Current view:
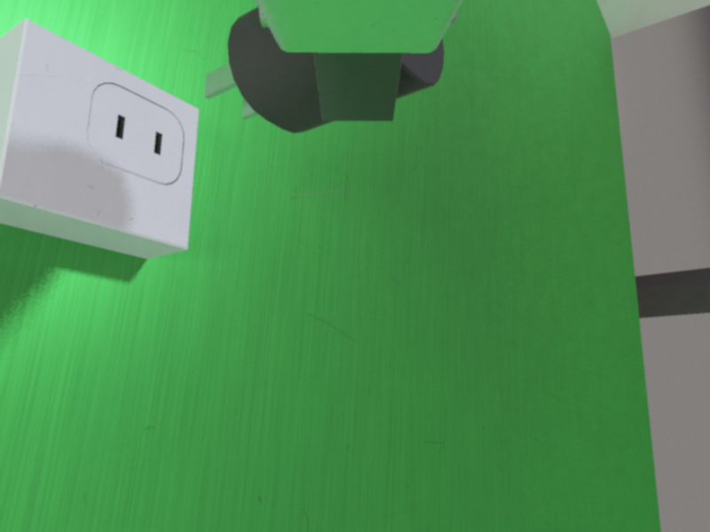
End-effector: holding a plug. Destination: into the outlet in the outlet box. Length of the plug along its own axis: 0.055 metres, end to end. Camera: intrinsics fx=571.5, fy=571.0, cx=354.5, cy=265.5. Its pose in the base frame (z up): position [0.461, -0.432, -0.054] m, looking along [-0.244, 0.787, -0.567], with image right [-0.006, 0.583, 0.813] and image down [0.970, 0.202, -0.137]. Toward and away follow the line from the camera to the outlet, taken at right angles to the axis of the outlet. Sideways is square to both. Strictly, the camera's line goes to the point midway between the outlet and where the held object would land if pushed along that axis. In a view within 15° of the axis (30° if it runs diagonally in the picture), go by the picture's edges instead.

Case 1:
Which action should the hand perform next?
It's lined up and straight, so push it straight in.
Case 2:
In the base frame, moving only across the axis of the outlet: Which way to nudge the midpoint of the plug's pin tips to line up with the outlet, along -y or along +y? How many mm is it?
0.3 mm -y
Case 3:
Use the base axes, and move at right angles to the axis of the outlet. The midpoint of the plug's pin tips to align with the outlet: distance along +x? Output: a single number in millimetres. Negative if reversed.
0.0
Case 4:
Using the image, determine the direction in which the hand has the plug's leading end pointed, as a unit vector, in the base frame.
[0.00, 0.01, -1.00]
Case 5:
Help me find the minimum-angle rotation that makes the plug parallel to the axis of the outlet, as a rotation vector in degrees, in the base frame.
[0, 0, 0]
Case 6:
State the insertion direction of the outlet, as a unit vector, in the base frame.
[0.00, 0.00, -1.00]
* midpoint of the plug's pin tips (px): [225, 98]
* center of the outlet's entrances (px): [139, 135]
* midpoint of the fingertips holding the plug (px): [358, 44]
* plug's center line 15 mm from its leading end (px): [267, 79]
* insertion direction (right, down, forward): [-0.81, 0.14, 0.57]
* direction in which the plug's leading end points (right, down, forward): [-0.81, 0.14, 0.57]
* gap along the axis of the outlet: 36.8 mm
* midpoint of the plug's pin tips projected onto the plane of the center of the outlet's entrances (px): [140, 135]
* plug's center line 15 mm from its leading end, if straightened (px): [267, 79]
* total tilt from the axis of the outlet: 0°
